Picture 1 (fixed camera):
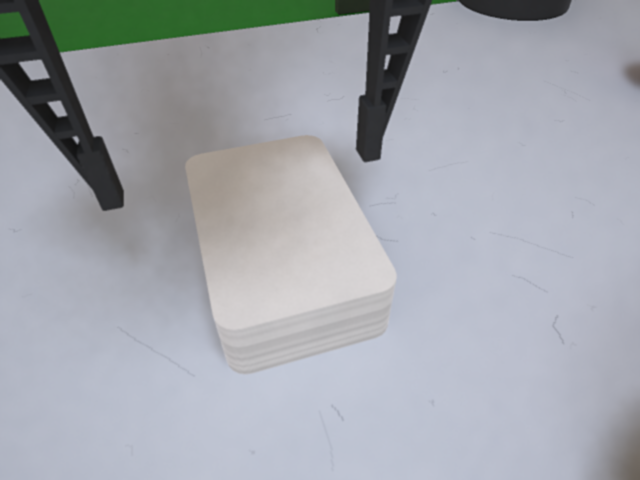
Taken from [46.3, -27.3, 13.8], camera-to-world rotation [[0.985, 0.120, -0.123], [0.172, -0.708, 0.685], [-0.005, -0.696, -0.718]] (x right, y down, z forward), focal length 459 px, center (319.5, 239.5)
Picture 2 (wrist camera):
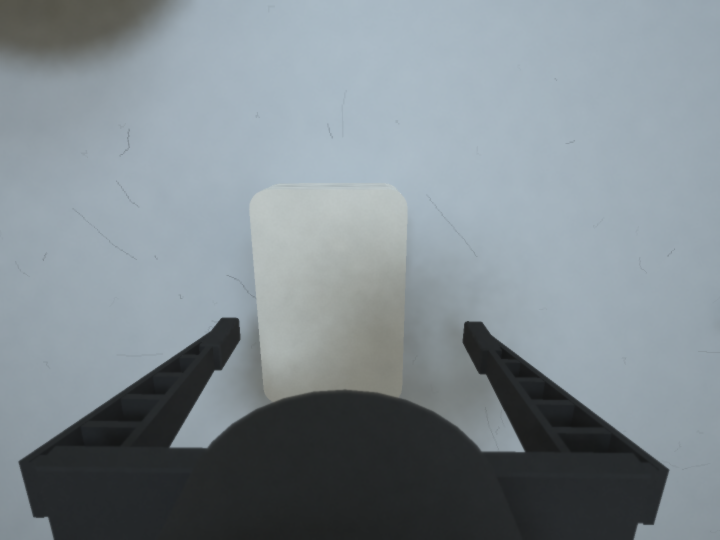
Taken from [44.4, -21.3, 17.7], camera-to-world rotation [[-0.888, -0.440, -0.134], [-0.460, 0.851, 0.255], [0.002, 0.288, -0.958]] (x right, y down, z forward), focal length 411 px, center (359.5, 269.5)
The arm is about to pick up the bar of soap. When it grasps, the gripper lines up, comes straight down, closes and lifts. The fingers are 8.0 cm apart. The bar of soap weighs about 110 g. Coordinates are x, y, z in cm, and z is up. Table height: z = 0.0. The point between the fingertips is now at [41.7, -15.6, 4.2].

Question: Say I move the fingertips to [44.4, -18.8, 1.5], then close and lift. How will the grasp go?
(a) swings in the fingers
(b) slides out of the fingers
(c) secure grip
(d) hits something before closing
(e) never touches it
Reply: c

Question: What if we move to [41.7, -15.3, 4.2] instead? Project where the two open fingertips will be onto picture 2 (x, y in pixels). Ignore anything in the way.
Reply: [236, 335] and [458, 338]

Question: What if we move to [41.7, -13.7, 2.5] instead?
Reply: [233, 350] and [428, 353]

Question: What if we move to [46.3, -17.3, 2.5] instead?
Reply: [154, 220] and [369, 224]

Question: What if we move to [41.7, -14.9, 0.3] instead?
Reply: [257, 305] and [434, 307]

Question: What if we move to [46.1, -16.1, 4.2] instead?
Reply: [126, 262] and [360, 266]

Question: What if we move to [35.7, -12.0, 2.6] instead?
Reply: [345, 439] and [528, 441]
